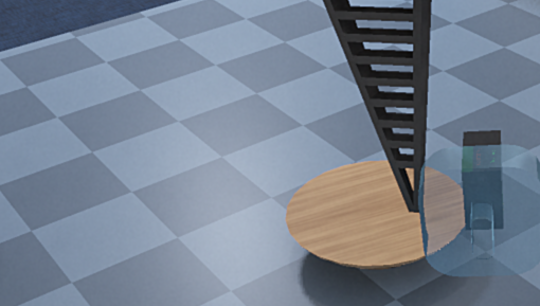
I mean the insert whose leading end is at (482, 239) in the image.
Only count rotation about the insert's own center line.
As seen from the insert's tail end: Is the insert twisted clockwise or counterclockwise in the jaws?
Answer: Clockwise
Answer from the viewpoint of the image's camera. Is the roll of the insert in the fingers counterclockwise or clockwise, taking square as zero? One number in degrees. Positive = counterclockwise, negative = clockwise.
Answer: 4
